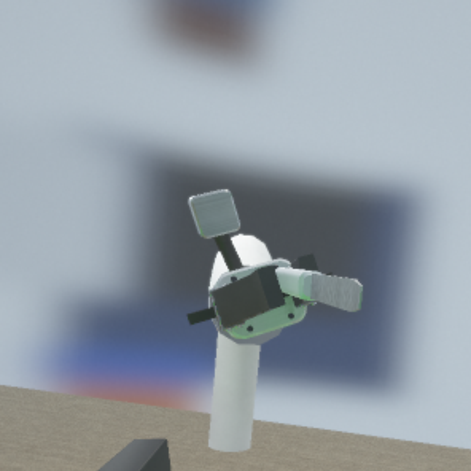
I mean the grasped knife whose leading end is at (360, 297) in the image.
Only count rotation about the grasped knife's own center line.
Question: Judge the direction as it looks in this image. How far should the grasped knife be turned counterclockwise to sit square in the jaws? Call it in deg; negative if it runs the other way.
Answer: 19
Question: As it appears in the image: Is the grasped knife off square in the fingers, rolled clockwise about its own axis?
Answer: Yes
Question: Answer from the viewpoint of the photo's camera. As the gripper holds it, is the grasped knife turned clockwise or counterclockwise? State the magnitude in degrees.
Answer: Clockwise, 19 deg
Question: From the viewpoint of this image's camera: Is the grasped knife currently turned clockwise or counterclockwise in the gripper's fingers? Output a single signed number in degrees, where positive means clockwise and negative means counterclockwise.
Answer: 19
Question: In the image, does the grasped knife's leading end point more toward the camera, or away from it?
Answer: Toward
